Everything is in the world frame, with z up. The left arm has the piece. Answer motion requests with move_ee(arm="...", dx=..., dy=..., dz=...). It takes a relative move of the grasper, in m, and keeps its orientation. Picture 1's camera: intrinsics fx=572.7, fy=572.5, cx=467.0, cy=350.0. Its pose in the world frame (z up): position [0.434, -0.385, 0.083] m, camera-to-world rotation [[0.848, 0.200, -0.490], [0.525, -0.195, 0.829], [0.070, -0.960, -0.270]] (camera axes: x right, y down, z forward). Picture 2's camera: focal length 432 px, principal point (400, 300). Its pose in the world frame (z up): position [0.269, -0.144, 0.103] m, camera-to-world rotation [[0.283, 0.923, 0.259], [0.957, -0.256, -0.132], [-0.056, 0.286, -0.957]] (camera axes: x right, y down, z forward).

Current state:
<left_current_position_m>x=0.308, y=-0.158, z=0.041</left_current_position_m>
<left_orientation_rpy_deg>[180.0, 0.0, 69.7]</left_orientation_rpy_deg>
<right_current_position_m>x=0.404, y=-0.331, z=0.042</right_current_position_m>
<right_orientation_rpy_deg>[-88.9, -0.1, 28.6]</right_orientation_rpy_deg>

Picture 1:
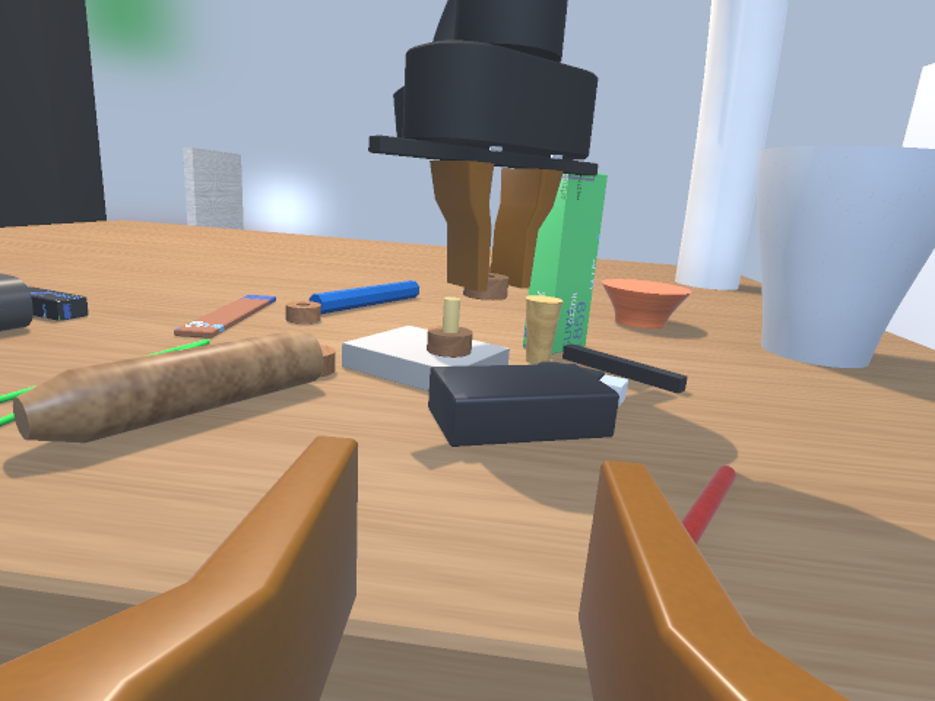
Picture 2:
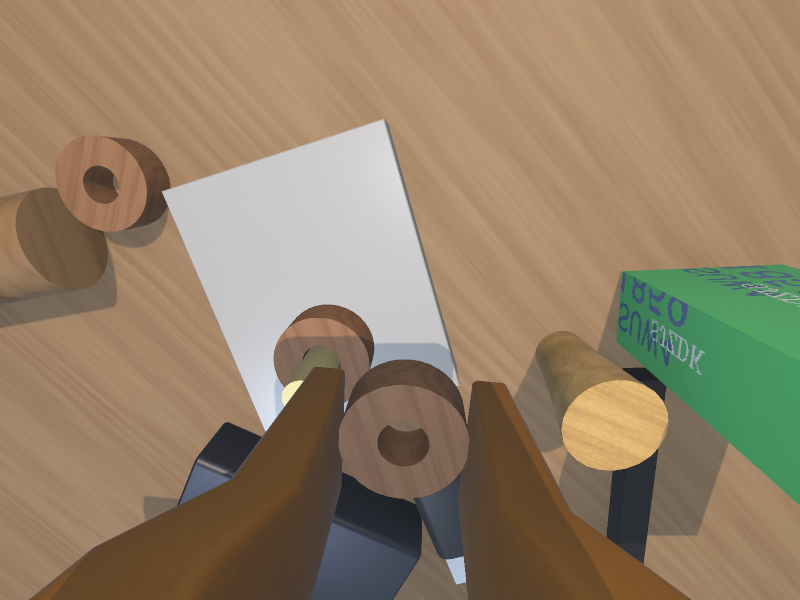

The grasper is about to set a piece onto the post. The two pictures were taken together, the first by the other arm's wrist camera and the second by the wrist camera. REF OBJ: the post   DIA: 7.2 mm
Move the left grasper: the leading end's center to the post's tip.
move_ee(arm="left", dx=-0.007, dy=-0.017, dz=0.000)
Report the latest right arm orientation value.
[-88.9, -0.1, 28.6]
